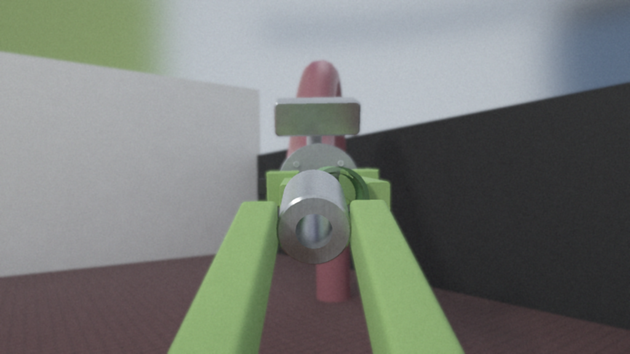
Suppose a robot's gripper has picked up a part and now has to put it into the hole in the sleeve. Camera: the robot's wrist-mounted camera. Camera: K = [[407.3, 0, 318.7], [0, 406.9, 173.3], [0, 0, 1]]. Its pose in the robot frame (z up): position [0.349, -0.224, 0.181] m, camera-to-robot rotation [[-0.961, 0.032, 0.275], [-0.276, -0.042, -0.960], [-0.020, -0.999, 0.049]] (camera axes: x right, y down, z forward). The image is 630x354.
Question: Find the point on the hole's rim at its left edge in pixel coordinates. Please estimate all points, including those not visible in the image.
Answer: (312, 198)

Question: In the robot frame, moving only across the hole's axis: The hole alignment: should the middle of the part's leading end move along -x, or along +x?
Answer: -x

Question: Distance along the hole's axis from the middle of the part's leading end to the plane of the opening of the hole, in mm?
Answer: Hard to tell when looking along the axis: about 24 to 44 mm. A look from the side would help.

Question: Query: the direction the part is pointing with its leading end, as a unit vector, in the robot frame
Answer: [0.27, -0.91, 0.31]

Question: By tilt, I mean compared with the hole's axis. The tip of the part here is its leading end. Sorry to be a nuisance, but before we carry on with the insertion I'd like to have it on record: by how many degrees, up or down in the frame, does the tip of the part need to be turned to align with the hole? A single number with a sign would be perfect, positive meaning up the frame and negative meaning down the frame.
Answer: -14.0°

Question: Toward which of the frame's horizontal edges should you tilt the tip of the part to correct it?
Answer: Toward the bottom edge

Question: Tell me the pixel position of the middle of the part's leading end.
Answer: (313, 199)

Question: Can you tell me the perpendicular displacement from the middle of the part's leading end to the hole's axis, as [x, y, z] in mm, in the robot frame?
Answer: [-13.2, -5.8, -2.8]

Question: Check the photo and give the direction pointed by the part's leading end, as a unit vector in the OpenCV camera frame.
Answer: [-0.02, -0.27, 0.96]

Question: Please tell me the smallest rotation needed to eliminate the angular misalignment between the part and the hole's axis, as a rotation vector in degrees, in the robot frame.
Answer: [13, 6, 6]

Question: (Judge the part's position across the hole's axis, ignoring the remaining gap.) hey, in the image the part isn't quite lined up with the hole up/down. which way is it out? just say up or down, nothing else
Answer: up

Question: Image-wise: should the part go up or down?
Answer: Down

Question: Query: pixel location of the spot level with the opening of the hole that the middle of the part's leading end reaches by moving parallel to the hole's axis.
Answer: (306, 192)

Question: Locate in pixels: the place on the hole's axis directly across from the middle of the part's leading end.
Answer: (352, 206)

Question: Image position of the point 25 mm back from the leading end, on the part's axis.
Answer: (313, 225)

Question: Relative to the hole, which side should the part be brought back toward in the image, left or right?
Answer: Right

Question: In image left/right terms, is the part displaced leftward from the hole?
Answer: Yes

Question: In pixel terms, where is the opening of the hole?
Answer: (338, 198)

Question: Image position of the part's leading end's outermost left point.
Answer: (282, 198)
